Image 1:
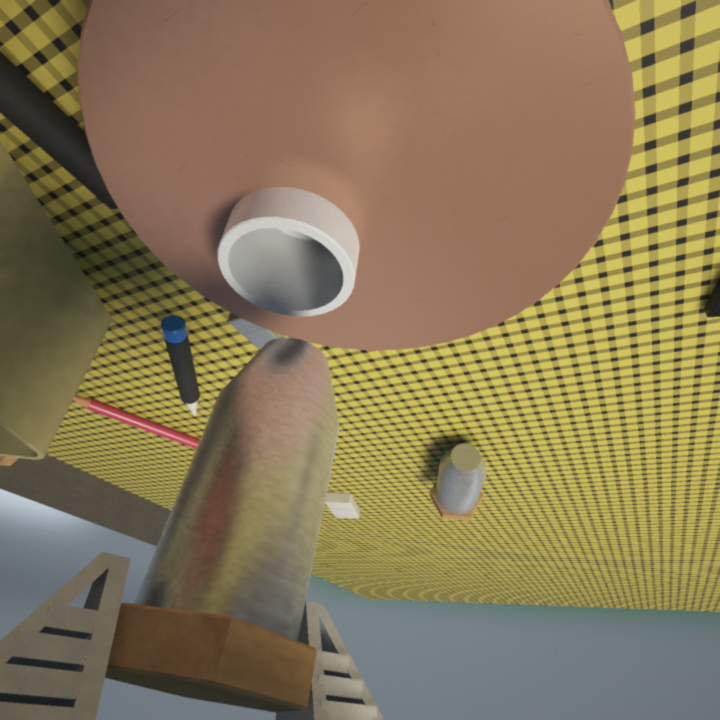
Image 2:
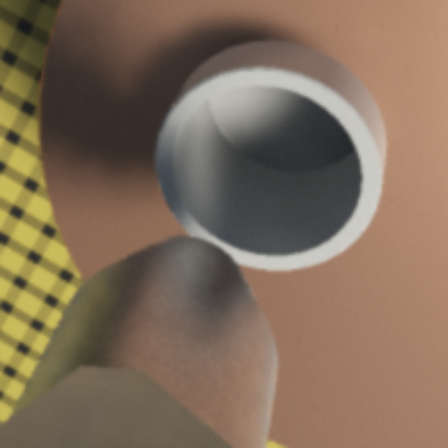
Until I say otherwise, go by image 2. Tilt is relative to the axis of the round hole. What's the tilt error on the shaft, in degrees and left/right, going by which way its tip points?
2° left
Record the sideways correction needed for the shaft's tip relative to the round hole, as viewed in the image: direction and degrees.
Right, 2°
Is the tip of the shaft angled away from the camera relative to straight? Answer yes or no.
yes
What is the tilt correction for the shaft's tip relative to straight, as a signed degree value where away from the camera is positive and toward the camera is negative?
-6°
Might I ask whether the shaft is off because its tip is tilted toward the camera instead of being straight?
No
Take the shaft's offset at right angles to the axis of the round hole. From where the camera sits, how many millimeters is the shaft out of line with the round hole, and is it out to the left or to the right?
5.1 mm, to the left
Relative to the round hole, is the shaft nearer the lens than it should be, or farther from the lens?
Farther
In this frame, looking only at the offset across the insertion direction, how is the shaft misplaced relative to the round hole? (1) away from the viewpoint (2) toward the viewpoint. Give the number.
1
